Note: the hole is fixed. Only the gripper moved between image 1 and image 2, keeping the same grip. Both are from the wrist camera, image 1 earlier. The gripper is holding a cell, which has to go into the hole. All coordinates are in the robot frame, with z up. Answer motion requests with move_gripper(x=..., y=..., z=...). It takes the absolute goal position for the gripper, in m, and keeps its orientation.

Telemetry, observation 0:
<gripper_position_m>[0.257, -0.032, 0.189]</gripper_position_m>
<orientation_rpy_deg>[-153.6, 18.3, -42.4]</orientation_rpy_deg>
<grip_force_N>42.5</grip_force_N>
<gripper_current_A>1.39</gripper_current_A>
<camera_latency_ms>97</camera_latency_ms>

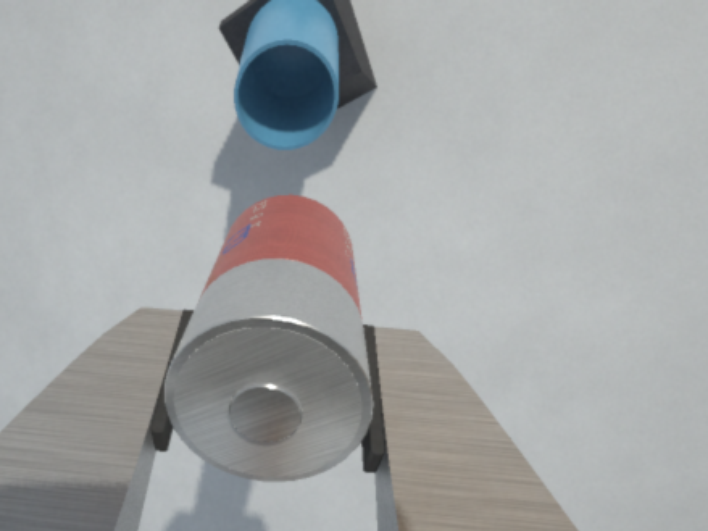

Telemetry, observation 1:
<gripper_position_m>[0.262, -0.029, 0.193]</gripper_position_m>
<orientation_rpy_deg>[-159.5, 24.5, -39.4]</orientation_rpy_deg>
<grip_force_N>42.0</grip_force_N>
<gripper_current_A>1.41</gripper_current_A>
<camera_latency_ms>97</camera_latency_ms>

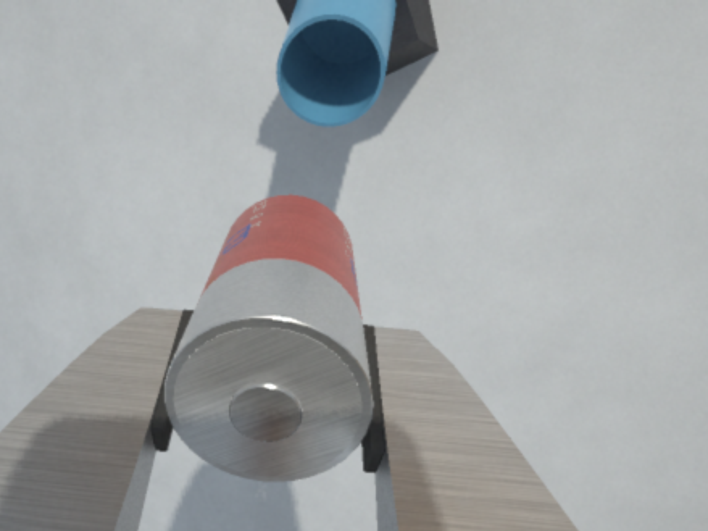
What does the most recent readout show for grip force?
42.0 N

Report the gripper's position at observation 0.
[0.257, -0.032, 0.189]
